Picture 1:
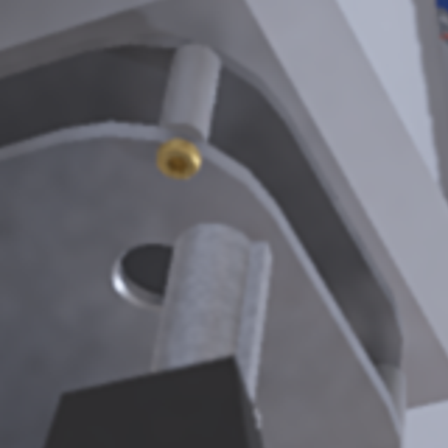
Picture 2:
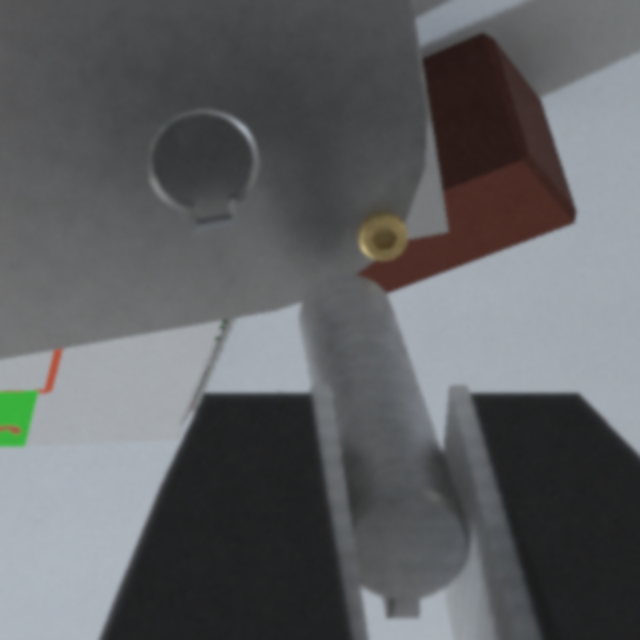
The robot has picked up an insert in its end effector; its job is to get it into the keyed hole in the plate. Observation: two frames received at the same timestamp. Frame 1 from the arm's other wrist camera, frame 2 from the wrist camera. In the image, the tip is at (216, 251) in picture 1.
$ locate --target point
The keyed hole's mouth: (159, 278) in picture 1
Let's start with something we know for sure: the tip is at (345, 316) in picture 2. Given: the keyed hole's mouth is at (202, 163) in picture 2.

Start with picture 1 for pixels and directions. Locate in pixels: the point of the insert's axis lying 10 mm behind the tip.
(202, 335)
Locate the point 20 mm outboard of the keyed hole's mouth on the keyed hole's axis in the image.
(129, 441)
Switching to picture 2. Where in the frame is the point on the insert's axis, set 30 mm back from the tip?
(396, 506)
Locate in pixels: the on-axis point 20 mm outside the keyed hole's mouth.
(207, 249)
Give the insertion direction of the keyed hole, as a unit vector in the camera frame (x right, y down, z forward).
[0.00, -0.26, 0.97]
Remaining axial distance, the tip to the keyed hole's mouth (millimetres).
9.2 mm
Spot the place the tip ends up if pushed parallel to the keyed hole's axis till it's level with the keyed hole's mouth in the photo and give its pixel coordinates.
(334, 274)
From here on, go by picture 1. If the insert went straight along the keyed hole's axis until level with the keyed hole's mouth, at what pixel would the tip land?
(226, 182)
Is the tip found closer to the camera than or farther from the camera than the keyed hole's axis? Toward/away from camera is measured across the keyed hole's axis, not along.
Closer
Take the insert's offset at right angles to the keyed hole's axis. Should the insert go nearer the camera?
No
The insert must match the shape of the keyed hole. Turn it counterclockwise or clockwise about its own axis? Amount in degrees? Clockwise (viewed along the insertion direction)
Counterclockwise, 11 deg
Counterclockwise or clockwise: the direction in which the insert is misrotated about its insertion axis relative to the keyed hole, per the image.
clockwise
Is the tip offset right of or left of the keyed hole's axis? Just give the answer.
Right
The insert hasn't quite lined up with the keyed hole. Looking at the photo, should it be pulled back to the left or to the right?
It should be pulled back to the left.
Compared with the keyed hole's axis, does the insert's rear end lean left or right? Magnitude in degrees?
Left, 1 deg
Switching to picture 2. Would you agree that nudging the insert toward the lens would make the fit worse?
No
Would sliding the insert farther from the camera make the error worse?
Yes
